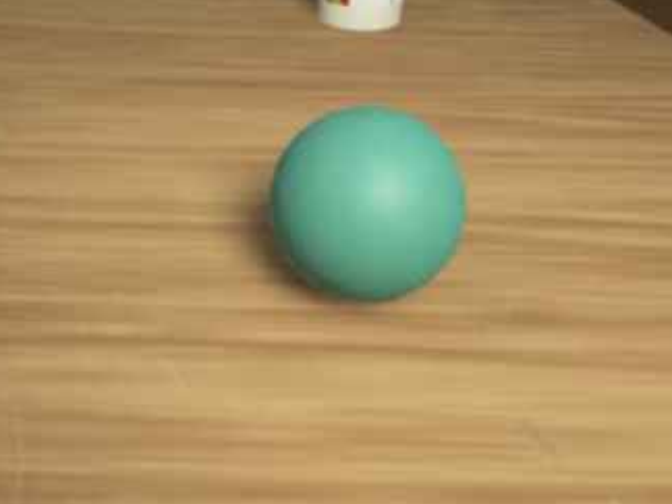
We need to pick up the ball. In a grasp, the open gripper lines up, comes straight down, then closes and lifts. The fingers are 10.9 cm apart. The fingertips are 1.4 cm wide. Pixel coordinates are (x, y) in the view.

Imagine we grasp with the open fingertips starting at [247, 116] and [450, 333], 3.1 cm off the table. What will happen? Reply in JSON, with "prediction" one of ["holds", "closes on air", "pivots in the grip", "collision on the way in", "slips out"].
{"prediction": "holds"}
